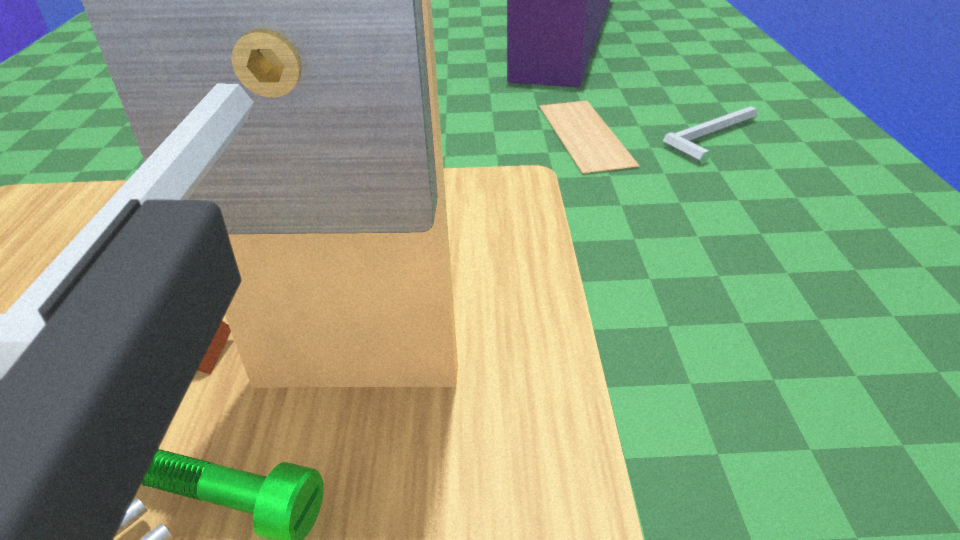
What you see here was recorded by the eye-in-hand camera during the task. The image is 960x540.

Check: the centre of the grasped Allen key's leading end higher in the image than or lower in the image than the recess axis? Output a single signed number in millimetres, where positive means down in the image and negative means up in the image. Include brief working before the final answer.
Tip at [233, 100], recess at [265, 66]
Gap along the axis ≈ 20.7 mm
Pushed straight in, it lands at [267, 59]
Its miss has a component of 6.9 px up in the image
Scale that way ≈ 4.97 px/mm
Offset = 6.9 / 4.97 = 1.4 mm
Answer: -1.4
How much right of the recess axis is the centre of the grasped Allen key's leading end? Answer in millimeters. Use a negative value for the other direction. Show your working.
Tip at [233, 100], recess at [265, 66]
Gap along the axis ≈ 20.7 mm
Pushed straight in, it lands at [267, 59]
Its miss has a component of 3.4 px right
Scale that way ≈ 4.91 px/mm
Offset = 3.4 / 4.91 = 0.7 mm
Answer: 0.7
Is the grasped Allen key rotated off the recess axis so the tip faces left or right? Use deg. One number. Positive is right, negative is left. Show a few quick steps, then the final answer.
Tip at [233, 100]
30 mm back along its center line: [161, 188]
If it were straight, that would be at [161, 188]
The difference has a component of 0.0 px left
At about 7.14 px/mm, that's 0.0 / 7.14 = 0.0 mm
Its rear end leans asin(0.0 / 30) = 0° that way
Answer: 0
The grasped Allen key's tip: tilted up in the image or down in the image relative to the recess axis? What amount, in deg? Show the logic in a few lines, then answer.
Tip at [233, 100]
30 mm back along its center line: [161, 188]
If it were straight, that would be at [161, 188]
The difference has a component of 0.0 px up in the image
At about 6.62 px/mm, that's 0.0 / 6.62 = 0.0 mm
Its rear end leans asin(0.0 / 30) = 0° that way
Answer: 0 degrees
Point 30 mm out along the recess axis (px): [212, 131]
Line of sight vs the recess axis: 28 degrees
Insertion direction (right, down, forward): [0.02, -0.61, 0.79]
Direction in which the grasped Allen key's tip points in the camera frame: [0.02, -0.61, 0.79]
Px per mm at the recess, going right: 4.9
